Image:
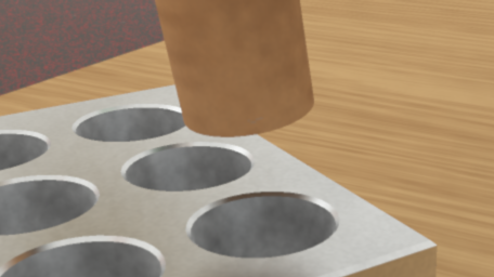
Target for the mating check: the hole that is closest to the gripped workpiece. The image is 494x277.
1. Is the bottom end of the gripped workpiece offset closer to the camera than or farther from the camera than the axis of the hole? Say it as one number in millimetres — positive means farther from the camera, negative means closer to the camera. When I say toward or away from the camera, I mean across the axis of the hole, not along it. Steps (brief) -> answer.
Tip at x=249, y=109, hole at x=263, y=222
Gap along the axis ≈ 14.0 mm
Pushed straight in, it lands at x=257, y=206
Its miss has a component of 16.2 px farther from the camera
Scale that way ≈ 3.1 px/mm
Offset = 16.2 / 3.1 = 5.2 mm
Final answer: 5.2

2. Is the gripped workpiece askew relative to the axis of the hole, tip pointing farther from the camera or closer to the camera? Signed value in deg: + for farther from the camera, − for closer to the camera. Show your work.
Tip at x=249, y=109
10 mm back along its center line: x=234, y=34
If it were straight, that would be at x=243, y=32
The difference has a component of 1.2 px closer to the camera
At about 1.88 px/mm, that's 1.2 / 1.88 = 0.6 mm
Its back end leans asin(0.6 / 10) = 3° that way, so its tip points farther from the camera
Final answer: 3

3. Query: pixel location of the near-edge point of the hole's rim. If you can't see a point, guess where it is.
x=266, y=255

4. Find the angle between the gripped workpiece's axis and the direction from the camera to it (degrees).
69°

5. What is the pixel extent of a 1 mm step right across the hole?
7.5

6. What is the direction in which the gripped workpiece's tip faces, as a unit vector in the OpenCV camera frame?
[0.10, 0.83, 0.55]
